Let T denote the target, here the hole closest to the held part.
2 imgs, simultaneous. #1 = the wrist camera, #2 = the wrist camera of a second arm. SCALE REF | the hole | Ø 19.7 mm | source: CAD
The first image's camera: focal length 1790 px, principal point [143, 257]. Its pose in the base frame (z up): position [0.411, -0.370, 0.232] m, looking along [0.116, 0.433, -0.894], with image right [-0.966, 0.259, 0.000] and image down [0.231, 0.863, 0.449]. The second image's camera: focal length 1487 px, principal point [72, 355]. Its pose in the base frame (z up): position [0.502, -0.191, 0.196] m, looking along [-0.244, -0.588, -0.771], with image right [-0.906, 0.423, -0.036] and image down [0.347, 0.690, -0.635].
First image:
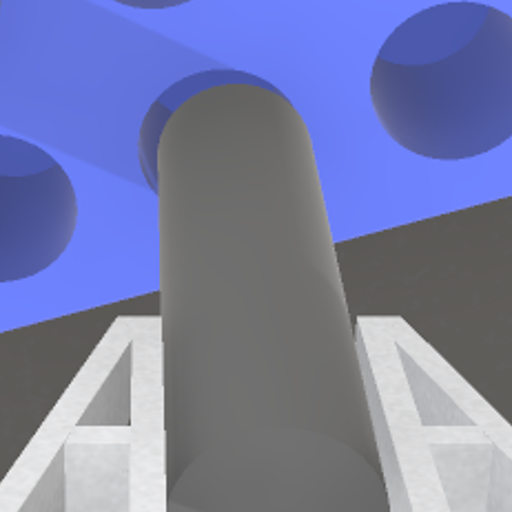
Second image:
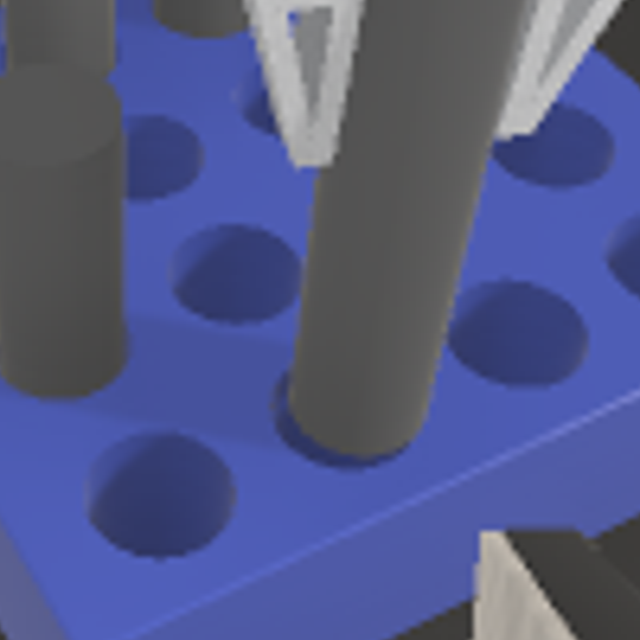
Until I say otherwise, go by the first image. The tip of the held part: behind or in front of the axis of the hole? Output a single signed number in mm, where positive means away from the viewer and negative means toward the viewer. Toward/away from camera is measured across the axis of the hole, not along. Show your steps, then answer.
The first image: tip at [234, 155], hole at [221, 147]
The second image: tip at [357, 400], hole at [344, 409]
Let g be the gap along the axis, d the offset away from the first image's camera, and s the offset to the right in the first image
s ≈ 1.5 mm
In the first image it looks 1.2 mm out along the axis: 0.39 g + 0.92 d - 0.01 s = 1.2
In the second image it looks 1.4 mm out along the axis: 0.62 g - 0.67 d + 0.41 s = 1.4
Solving: g = 1.8 mm, d = 0.5 mm
Answer: 0.5
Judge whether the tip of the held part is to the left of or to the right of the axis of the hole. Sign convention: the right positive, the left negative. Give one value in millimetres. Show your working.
Tip at [234, 155], hole at [221, 147]
Gap along the axis ≈ 1.9 mm
Pushed straight in, it lands at [234, 149]
Its miss has a component of 12.6 px to the right
Scale that way ≈ 8.49 px/mm
Offset = 12.6 / 8.49 = 1.5 mm
Answer: 1.5
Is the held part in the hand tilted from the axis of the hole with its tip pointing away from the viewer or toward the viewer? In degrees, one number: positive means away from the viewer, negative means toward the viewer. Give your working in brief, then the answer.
If it were straight, the held part would be seen about 24° from end-on
It's seen about 24° from end-on
Its back end leans 24 - 24 = 0°
Answer: 0
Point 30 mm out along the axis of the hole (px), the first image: [232, 261]
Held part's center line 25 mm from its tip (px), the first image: [245, 250]
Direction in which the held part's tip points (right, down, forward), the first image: [0.00, -0.45, 0.89]
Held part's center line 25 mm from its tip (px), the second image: [380, 272]
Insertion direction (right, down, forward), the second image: [0.04, 0.64, 0.77]
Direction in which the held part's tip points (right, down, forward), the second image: [0.04, 0.64, 0.77]
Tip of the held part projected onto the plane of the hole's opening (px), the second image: [355, 409]
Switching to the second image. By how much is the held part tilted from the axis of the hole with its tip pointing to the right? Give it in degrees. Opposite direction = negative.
0
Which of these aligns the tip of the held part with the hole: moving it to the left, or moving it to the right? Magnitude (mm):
1.5 mm left
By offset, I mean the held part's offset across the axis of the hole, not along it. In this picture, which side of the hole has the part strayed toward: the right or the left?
It has strayed toward the right.
